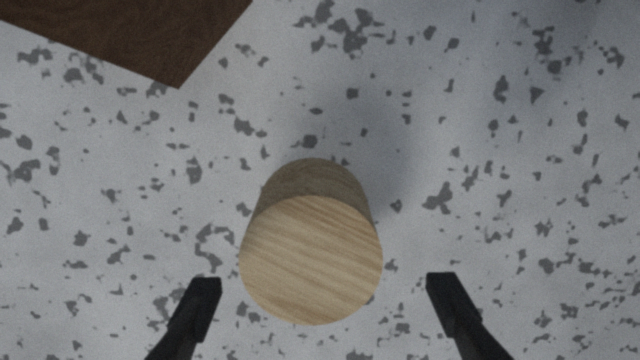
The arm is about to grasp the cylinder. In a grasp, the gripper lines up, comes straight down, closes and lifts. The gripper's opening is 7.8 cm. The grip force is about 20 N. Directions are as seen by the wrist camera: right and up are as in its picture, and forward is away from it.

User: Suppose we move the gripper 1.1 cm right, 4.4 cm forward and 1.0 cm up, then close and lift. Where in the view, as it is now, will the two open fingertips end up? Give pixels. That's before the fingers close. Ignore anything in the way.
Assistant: [264, 241] and [424, 238]

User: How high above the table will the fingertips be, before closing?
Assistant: 3.2 cm

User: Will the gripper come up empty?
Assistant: Yes
